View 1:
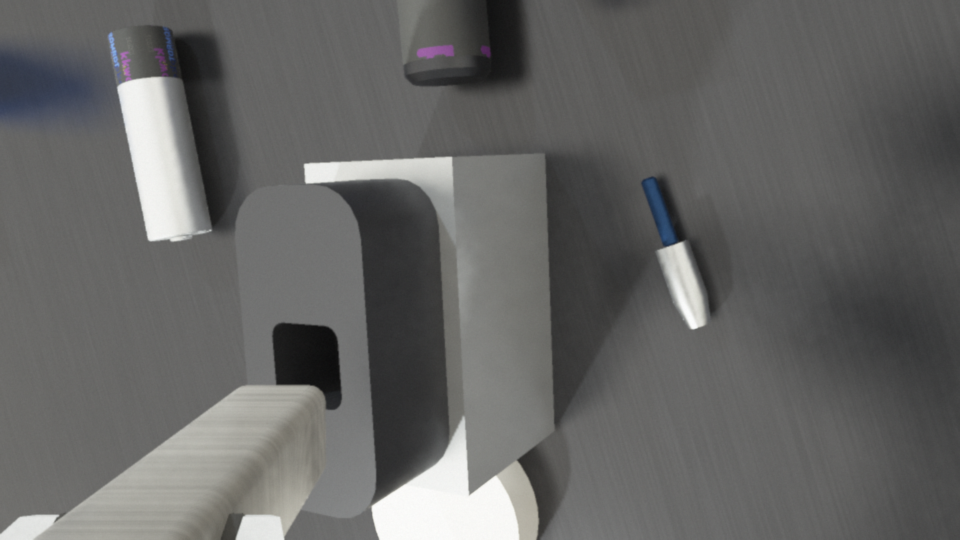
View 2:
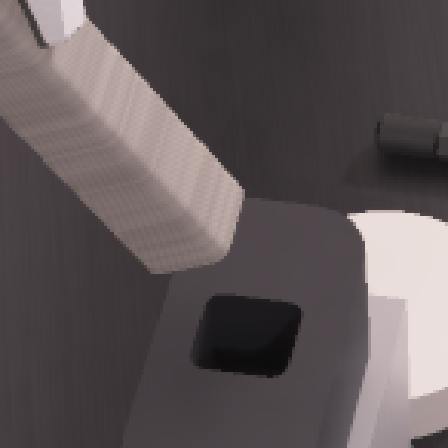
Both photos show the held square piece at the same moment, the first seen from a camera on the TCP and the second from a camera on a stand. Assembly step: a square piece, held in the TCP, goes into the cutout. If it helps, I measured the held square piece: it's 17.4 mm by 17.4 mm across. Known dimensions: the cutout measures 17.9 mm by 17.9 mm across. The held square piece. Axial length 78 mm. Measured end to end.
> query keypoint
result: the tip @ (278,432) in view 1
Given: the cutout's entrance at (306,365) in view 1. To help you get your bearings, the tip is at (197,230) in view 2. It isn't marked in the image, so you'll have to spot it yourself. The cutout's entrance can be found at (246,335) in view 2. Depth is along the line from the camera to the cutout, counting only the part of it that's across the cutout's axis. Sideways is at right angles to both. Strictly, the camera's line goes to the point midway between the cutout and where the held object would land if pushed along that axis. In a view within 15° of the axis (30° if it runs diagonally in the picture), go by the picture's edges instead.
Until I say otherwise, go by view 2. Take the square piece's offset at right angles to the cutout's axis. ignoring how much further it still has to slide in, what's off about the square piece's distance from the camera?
it's too far

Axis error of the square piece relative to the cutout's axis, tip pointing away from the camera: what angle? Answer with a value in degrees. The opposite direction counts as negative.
-5

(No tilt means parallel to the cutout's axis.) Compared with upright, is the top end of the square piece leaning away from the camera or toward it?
away

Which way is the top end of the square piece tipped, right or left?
It's tipped left.

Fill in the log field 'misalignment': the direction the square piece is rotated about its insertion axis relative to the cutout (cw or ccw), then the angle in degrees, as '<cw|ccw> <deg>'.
cw 2

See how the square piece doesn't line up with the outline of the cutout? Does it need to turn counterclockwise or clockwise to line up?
counterclockwise

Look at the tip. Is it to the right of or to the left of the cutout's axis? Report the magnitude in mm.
7 mm left

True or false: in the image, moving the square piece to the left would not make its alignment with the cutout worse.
False

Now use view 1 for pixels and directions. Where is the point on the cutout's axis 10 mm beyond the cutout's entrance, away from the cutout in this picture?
(272,378)

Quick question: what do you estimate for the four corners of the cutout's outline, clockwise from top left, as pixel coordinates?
(271,321), (337,326), (343,411), (277,402)

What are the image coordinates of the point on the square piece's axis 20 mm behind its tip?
(248,465)

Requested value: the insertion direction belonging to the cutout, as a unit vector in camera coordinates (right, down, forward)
[0.48, -0.14, 0.86]

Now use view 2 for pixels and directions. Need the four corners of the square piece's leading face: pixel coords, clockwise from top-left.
(168,200), (247,183), (226,260), (146,277)

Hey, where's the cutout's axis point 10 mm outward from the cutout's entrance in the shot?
(243,299)

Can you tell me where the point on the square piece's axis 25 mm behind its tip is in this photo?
(117,145)

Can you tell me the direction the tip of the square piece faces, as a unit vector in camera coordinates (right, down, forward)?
[0.47, 0.57, 0.67]

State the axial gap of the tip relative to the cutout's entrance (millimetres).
19

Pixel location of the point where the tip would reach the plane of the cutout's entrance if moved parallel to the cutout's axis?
(203,299)

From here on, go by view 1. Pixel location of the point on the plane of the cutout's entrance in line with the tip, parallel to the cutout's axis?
(344,402)

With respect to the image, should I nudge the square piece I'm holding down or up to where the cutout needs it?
up

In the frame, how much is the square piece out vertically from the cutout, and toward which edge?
10 mm, toward the bottom edge
